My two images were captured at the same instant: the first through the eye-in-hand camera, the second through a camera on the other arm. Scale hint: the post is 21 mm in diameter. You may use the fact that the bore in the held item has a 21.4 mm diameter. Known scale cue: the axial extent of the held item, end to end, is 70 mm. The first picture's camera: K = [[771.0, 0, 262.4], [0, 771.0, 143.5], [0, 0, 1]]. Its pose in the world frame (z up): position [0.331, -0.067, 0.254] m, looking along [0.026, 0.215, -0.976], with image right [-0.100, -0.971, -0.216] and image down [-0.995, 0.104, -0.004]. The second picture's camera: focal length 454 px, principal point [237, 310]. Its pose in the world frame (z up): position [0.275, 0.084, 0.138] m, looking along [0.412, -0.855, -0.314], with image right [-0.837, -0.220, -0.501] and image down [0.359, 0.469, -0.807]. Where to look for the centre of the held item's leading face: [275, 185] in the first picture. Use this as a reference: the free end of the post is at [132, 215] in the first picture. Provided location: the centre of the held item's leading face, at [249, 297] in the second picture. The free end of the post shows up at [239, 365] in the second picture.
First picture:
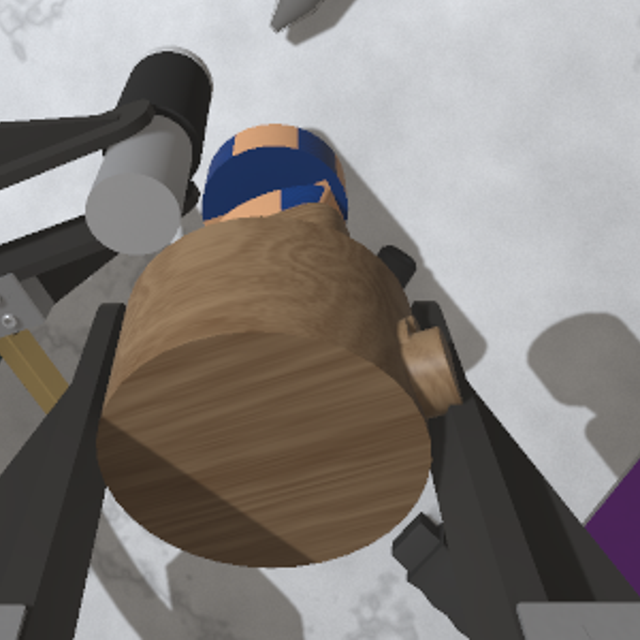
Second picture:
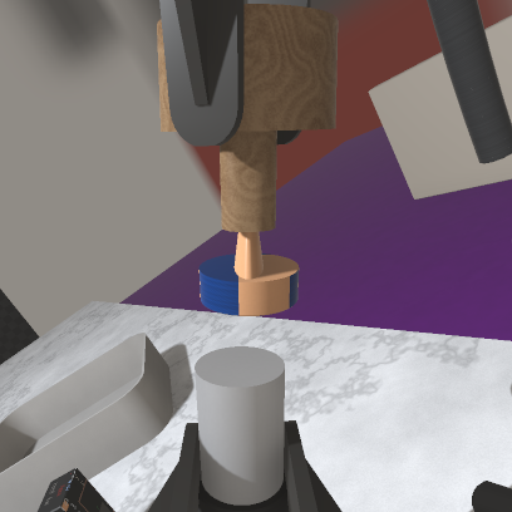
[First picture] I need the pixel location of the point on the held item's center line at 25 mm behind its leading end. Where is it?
[272, 256]

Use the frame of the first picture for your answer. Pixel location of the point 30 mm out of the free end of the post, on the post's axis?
[107, 299]

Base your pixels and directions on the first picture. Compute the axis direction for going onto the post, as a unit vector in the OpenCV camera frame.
[0.00, -0.44, 0.90]

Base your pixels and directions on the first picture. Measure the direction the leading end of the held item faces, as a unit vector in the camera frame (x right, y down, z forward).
[0.04, -0.46, 0.89]

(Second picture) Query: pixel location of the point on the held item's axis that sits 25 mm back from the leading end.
[248, 213]

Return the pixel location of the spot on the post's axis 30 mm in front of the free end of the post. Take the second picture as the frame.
[236, 237]

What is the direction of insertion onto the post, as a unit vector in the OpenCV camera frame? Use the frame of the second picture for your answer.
[0.02, 0.94, 0.34]

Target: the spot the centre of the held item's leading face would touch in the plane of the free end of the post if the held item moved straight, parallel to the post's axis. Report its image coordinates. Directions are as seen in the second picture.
[249, 315]

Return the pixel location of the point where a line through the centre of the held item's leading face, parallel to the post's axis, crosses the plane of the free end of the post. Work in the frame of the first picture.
[275, 173]

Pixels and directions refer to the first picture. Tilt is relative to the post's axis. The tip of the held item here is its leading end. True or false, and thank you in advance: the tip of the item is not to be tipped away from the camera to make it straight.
False

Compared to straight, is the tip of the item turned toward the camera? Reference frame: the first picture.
Yes

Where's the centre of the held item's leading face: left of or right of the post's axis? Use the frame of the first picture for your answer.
right

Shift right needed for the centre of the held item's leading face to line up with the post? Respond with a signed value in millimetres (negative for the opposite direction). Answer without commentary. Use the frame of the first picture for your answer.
-29.3

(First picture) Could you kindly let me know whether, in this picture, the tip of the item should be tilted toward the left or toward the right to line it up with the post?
The tip should be tilted toward the left.

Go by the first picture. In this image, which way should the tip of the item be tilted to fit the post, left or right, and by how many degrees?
Left, 2 degrees

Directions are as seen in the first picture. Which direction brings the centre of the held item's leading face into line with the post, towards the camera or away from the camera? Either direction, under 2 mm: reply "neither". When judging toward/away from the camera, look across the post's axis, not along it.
away

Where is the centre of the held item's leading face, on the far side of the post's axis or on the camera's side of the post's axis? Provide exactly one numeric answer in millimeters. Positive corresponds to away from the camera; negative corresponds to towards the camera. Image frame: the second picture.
32.9
